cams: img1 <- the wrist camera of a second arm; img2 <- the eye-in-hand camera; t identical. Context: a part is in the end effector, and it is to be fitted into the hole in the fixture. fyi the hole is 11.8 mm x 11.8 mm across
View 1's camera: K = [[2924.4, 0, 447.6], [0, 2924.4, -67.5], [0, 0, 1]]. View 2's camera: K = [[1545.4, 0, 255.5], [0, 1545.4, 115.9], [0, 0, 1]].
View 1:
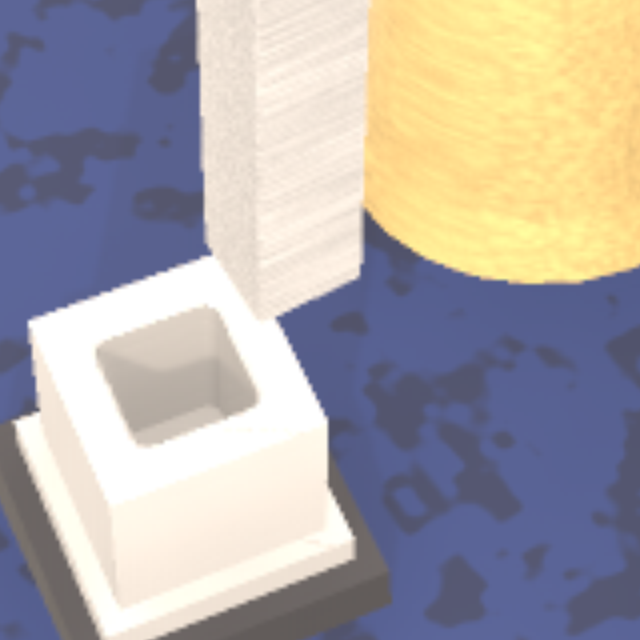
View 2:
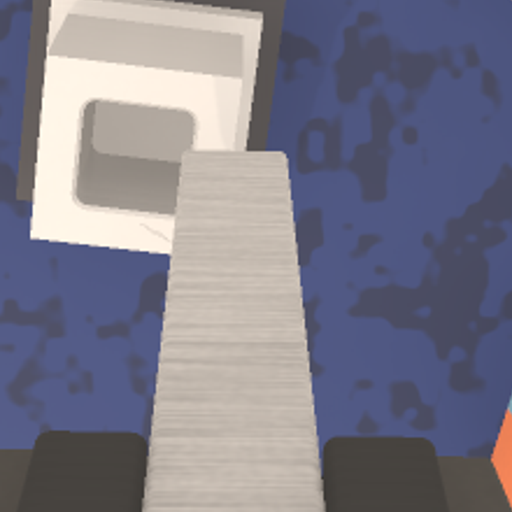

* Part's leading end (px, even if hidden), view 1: (282, 259)
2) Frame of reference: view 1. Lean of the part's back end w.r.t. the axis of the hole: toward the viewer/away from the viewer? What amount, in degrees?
Away, 1°
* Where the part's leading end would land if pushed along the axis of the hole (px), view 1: (283, 324)
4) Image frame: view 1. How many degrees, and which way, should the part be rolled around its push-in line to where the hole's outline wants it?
6° clockwise.
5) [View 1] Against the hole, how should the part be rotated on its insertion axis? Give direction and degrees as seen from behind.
Clockwise 6°
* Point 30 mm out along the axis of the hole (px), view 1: (166, 175)
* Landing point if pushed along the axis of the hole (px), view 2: (234, 165)
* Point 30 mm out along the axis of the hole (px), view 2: (109, 268)
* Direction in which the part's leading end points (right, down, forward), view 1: [-0.04, 0.66, 0.75]
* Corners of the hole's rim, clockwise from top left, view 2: (84, 100), (196, 113), (183, 217), (74, 205)
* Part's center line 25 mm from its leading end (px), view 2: (233, 295)
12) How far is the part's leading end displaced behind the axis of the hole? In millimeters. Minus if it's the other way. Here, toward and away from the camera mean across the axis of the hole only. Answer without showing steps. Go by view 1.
4
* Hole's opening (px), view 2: (134, 159)
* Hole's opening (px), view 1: (176, 371)
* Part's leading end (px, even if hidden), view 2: (233, 199)
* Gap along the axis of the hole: 11 mm
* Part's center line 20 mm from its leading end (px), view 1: (282, 119)
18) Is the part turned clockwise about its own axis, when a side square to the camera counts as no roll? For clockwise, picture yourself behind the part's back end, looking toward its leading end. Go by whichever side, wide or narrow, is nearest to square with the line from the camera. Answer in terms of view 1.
No
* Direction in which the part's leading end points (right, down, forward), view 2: [-0.01, -0.27, 0.96]
